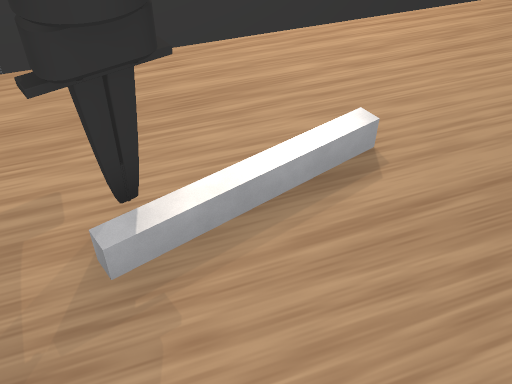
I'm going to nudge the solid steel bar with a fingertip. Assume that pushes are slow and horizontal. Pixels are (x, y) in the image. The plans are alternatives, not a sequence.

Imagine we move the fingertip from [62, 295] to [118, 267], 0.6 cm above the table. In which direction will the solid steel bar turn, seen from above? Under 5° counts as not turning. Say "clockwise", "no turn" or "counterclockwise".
no turn

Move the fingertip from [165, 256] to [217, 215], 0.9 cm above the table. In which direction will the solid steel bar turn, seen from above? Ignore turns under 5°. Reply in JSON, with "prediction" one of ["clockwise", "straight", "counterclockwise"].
{"prediction": "straight"}

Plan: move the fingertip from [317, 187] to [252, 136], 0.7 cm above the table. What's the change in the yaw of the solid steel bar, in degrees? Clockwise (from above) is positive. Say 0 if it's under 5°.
-31

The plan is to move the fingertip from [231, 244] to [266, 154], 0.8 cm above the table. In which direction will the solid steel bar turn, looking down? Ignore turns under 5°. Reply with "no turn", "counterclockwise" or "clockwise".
no turn
